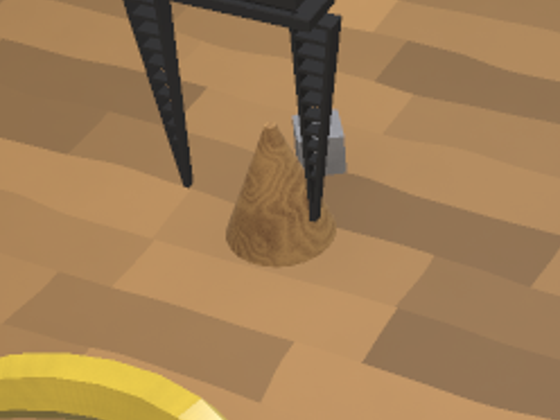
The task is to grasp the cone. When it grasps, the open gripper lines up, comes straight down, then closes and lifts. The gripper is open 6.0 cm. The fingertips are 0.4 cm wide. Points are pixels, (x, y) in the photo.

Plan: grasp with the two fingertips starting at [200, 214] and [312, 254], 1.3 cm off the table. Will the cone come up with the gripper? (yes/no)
no
